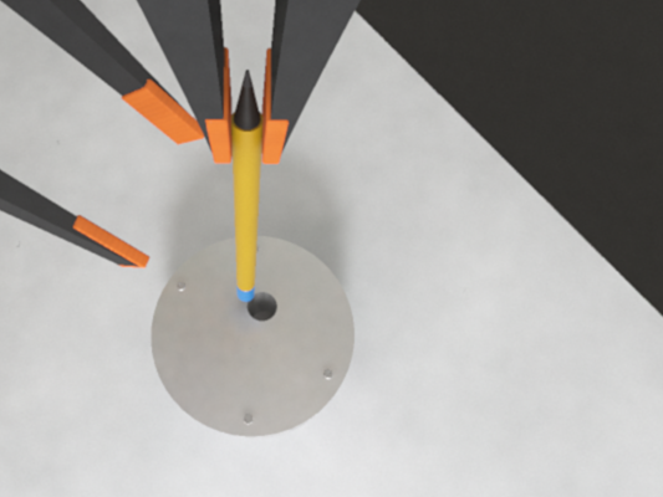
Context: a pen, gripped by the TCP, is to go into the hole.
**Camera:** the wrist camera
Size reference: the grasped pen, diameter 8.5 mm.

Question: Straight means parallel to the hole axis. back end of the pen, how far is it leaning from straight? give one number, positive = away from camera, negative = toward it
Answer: +3.6°

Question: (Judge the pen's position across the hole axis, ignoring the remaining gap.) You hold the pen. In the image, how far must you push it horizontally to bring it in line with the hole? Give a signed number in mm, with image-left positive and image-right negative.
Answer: -7.0 mm

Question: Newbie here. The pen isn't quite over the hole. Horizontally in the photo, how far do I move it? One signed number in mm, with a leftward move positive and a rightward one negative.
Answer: -7.0 mm

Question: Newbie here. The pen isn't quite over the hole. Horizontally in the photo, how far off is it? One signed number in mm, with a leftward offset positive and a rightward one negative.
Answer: +7.0 mm

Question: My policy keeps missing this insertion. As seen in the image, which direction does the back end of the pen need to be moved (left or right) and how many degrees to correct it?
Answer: Left, 4.3 degrees

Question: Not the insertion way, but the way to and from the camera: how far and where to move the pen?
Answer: 5.7 mm closer to the camera
